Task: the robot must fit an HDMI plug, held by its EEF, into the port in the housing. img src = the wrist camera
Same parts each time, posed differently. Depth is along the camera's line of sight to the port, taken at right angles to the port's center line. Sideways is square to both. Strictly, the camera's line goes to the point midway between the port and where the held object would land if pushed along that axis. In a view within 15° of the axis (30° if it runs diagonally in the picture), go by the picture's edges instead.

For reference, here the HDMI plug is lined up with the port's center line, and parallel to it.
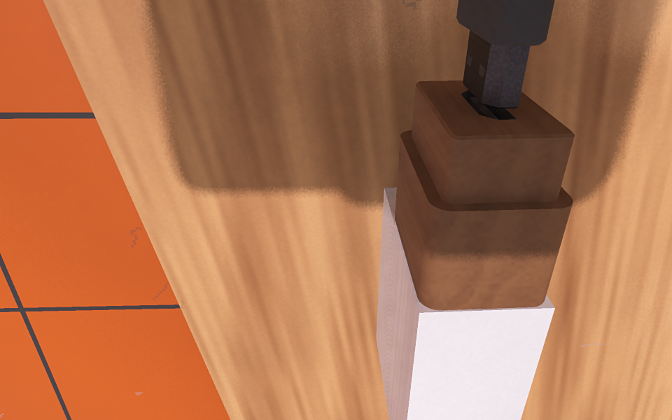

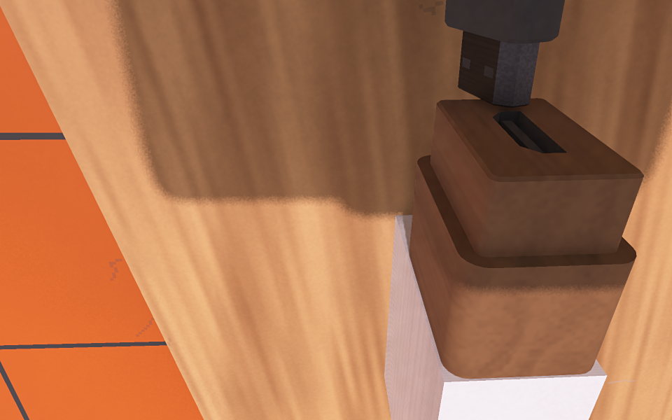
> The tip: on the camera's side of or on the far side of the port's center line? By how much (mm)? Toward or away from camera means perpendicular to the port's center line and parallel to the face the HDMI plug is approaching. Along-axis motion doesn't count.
12.3 mm to the far side
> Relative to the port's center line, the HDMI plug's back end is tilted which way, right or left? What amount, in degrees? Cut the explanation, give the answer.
2° left
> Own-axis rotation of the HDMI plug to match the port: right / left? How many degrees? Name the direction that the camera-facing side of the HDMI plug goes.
14° left
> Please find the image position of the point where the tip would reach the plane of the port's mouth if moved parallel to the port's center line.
(486, 97)

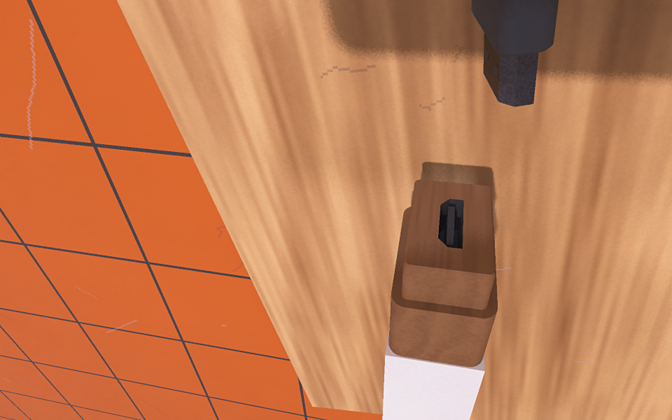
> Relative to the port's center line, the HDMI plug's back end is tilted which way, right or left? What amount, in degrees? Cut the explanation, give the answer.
8° left
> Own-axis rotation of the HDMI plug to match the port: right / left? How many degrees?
11° left
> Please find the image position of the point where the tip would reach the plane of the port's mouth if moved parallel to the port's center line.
(475, 225)

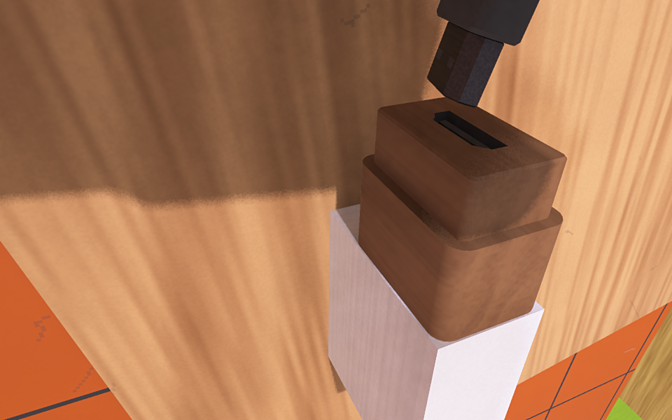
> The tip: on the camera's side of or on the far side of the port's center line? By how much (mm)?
1.0 mm to the far side
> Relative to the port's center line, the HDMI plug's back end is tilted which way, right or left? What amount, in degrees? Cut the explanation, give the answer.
13° right
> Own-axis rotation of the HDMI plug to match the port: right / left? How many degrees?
22° right
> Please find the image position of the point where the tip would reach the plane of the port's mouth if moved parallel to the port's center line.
(442, 124)

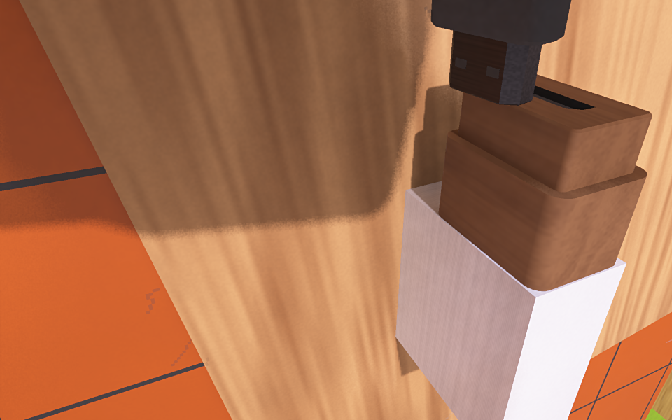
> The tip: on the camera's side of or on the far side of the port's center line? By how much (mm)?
11.4 mm to the camera's side
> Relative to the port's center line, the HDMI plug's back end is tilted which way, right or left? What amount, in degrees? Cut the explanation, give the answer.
1° left
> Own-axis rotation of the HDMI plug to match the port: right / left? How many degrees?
8° left
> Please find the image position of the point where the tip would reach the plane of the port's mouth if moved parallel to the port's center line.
(480, 112)

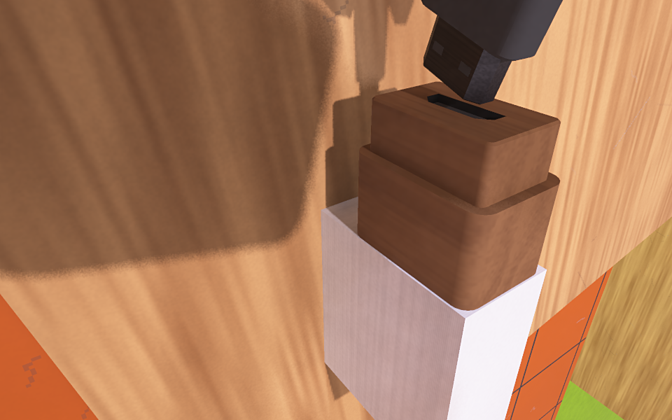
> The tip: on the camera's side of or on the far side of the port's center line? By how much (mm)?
1.0 mm to the far side
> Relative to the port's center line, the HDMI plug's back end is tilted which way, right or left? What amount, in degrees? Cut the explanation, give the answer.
13° right
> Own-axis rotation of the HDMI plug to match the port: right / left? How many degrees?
2° right
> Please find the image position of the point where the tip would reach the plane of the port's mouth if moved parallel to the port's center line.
(449, 104)

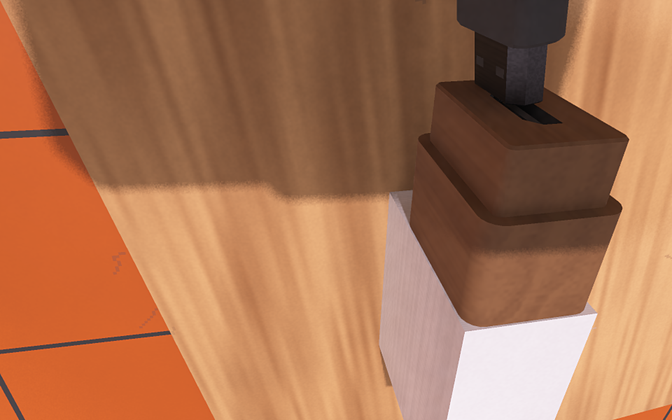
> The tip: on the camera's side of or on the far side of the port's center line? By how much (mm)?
4.4 mm to the far side
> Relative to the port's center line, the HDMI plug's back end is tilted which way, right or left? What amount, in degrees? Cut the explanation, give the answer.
8° left
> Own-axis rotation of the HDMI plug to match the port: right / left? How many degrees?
2° left
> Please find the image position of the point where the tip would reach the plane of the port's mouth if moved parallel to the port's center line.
(502, 94)

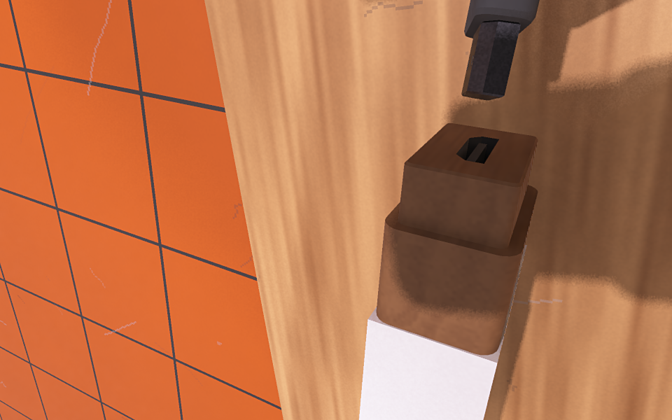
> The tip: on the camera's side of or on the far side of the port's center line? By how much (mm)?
7.1 mm to the camera's side
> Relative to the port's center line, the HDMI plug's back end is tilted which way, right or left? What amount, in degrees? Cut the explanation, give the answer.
3° right
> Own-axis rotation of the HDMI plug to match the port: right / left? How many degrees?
14° left
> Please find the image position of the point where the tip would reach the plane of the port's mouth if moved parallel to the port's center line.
(468, 161)
